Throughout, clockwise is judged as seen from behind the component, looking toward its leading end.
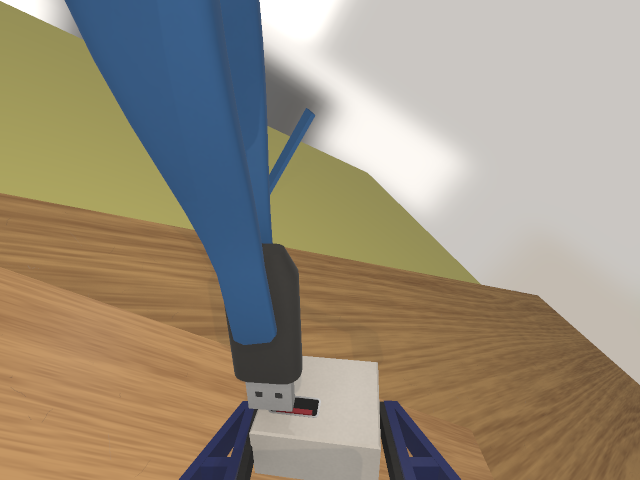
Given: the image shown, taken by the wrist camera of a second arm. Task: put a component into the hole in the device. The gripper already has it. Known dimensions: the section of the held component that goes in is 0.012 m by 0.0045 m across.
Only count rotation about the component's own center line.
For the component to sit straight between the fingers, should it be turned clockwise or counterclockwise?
Counterclockwise
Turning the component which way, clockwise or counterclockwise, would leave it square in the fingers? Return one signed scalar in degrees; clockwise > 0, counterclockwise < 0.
-7
